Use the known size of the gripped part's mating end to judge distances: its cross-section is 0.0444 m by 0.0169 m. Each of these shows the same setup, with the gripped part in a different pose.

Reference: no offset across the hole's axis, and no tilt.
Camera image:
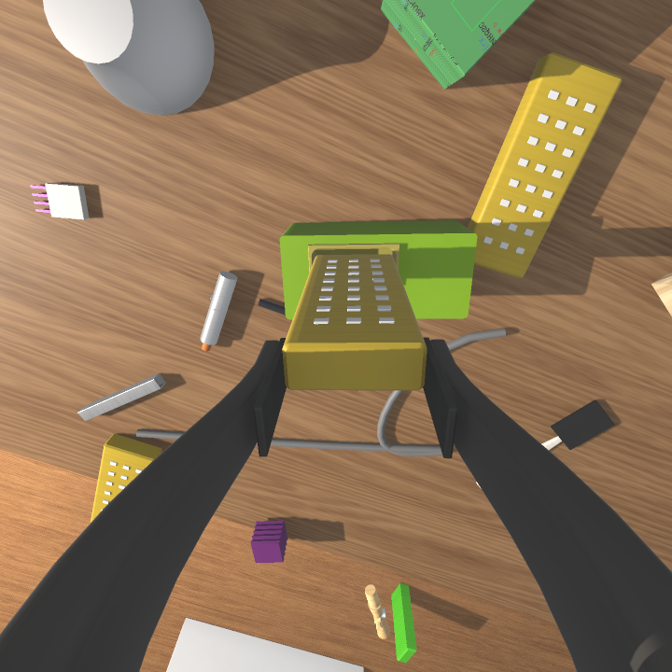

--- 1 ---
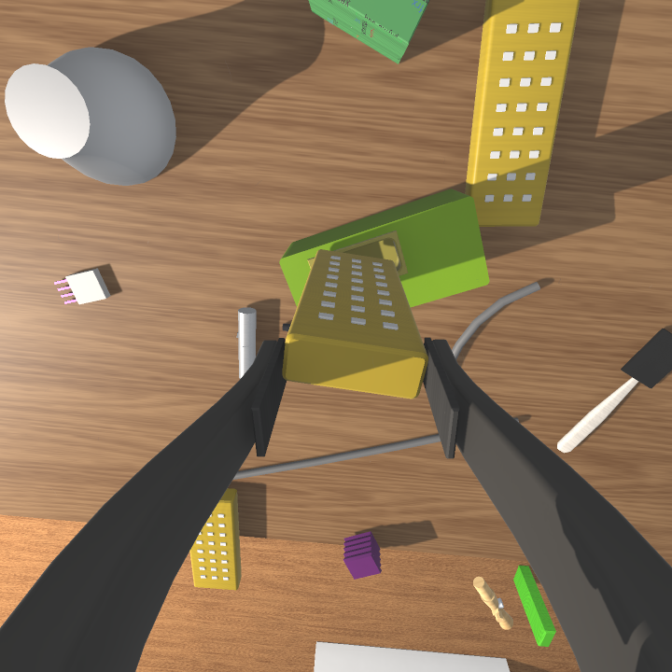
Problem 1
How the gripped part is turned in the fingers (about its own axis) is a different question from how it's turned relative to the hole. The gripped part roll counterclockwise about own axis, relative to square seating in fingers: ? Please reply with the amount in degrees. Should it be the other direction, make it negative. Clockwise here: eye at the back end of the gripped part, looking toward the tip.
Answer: -10
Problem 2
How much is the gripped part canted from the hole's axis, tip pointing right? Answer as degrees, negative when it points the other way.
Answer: 0
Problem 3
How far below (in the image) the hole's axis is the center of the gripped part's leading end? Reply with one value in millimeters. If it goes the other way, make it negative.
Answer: 0.9
